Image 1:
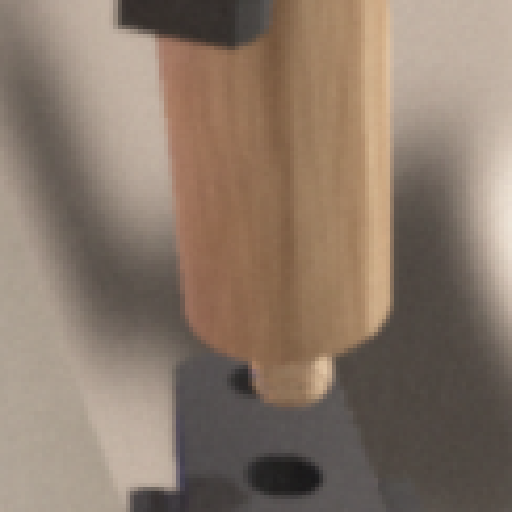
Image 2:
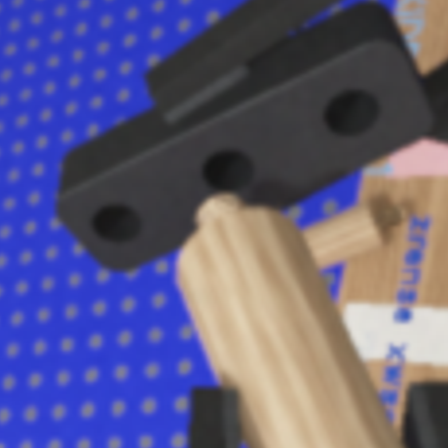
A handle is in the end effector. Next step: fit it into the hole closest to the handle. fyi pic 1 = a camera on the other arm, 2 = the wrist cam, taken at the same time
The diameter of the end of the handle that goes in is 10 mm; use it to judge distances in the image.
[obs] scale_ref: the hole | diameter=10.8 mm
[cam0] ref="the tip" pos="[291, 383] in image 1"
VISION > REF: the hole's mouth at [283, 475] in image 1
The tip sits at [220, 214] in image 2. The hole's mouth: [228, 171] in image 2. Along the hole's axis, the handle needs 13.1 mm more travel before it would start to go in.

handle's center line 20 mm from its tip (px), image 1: [284, 256]
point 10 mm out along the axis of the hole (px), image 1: [286, 411]
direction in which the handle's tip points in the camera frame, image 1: [0.13, 0.73, 0.68]
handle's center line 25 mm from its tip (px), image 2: [259, 302]
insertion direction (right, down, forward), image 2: [-0.02, -0.73, 0.68]
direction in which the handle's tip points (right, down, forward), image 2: [-0.27, -0.70, 0.66]
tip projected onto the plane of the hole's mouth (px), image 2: [218, 172]
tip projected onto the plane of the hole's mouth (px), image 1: [287, 467]
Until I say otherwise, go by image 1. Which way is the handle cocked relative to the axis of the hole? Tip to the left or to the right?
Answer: right
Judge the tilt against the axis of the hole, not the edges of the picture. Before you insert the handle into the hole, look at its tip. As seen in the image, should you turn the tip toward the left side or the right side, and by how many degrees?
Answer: The left side, 5 degrees
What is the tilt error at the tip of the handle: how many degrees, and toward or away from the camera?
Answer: 13° away from the camera
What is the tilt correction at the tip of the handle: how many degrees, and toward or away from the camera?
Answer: 13° toward the camera
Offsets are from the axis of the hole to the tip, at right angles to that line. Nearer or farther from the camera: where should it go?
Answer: nearer
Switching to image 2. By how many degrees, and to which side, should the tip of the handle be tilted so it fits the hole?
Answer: 14° to the right
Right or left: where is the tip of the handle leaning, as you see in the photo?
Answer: left
